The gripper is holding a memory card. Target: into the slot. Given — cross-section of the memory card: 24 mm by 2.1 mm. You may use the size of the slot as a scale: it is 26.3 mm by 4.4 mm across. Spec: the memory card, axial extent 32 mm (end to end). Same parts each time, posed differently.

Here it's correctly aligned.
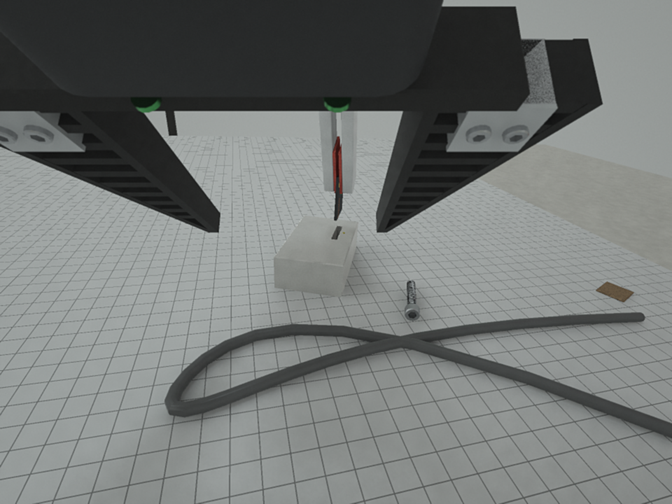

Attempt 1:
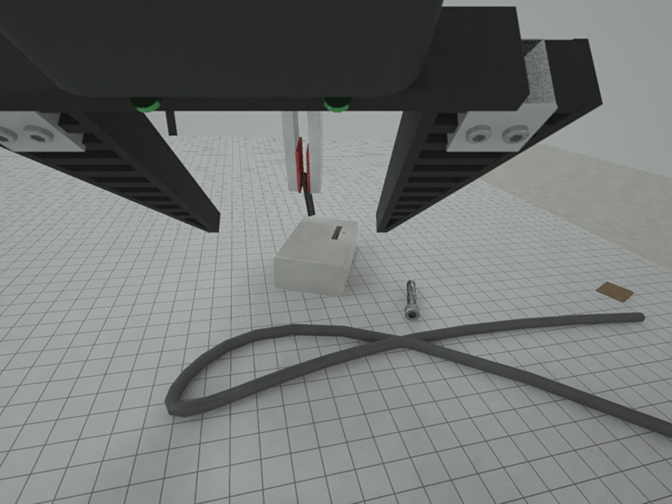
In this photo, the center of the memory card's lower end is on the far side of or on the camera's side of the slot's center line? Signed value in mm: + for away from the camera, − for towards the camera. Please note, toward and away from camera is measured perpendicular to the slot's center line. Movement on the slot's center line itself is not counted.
-1.1
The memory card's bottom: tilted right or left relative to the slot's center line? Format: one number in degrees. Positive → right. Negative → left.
13
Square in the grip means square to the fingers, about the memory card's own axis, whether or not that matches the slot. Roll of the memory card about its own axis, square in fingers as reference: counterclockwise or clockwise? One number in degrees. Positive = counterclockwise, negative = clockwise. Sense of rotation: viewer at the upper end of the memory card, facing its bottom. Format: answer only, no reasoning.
-2
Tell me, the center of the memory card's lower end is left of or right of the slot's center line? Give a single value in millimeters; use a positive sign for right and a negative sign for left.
-19.4
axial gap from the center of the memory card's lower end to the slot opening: 13.1 mm

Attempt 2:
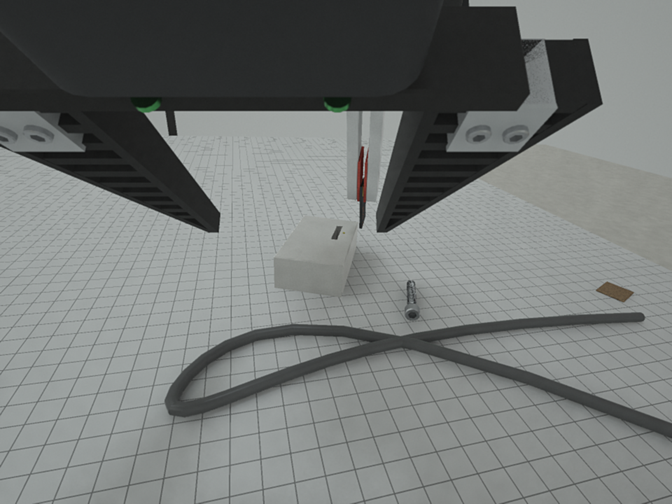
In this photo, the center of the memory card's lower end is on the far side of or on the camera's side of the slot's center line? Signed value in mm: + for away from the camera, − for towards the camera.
3.9
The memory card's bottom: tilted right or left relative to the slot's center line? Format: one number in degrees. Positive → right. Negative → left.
4
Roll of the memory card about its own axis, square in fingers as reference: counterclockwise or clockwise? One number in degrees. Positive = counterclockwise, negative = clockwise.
0
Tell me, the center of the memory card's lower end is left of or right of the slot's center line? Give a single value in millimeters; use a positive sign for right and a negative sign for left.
18.8
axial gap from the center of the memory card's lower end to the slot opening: 8.2 mm

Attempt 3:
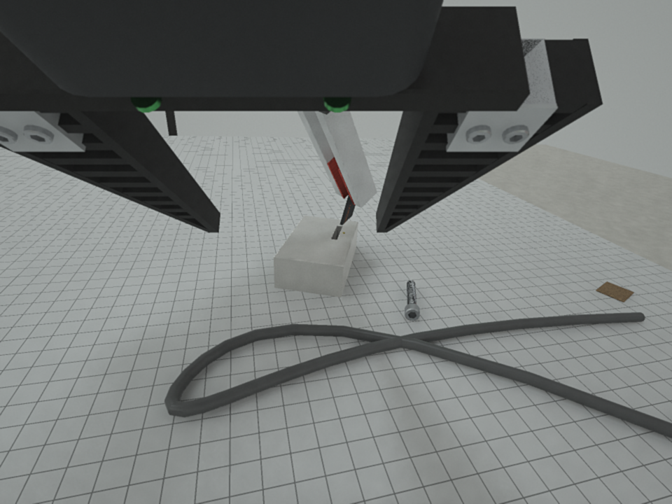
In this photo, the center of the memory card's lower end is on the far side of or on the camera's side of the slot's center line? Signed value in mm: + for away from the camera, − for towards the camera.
2.9
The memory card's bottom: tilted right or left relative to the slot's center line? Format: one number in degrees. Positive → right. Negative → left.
-12
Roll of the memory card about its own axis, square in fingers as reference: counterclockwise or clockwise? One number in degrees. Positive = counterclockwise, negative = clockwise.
27
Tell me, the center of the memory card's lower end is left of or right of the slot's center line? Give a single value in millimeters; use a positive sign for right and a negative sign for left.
6.3
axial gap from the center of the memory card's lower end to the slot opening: 9.3 mm

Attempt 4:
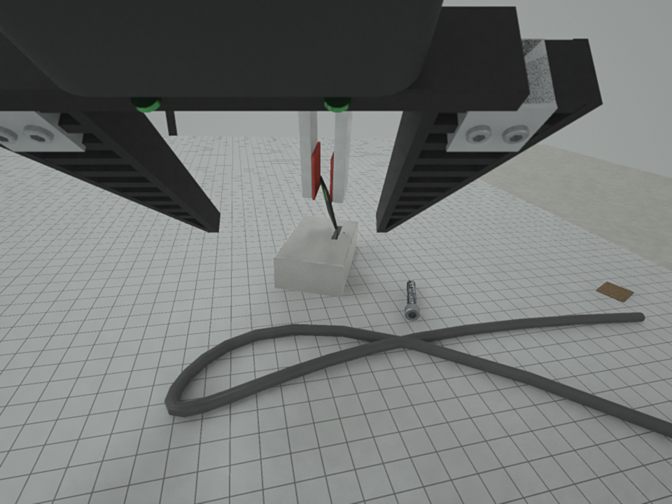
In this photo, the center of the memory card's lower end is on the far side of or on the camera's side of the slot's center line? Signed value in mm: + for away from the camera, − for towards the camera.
-4.0
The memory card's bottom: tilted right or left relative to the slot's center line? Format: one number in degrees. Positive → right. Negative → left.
14
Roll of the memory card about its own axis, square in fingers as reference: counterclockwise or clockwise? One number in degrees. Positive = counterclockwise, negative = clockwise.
26
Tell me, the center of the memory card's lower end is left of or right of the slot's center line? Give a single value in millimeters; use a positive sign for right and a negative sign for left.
-3.7
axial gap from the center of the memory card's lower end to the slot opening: 11.2 mm
